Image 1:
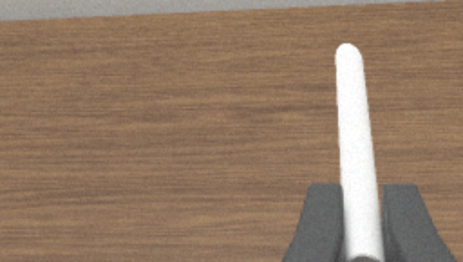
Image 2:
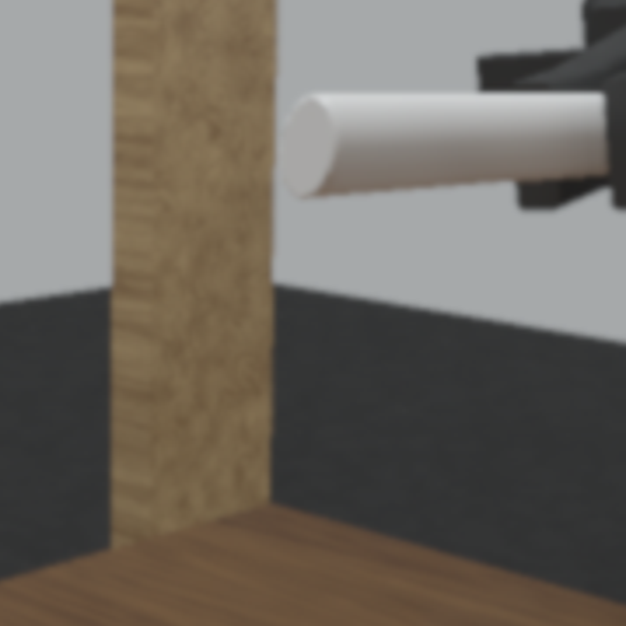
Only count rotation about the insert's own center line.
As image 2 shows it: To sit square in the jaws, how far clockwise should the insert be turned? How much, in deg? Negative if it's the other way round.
-16
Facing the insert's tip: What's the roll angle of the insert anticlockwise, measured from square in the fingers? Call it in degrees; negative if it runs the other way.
-16
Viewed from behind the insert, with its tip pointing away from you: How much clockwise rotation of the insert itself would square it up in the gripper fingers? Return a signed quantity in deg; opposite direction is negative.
16
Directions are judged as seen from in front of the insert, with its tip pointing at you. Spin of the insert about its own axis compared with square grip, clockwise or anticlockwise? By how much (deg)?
16° clockwise
